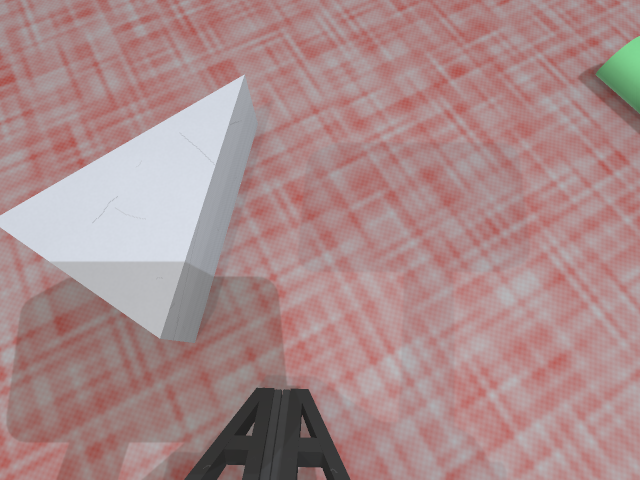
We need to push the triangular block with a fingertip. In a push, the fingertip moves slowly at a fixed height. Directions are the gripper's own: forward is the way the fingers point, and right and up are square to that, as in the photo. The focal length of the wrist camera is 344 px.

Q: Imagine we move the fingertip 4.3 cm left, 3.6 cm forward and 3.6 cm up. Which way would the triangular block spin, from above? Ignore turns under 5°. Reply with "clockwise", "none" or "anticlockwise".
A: clockwise

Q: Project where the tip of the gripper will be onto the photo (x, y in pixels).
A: (159, 218)
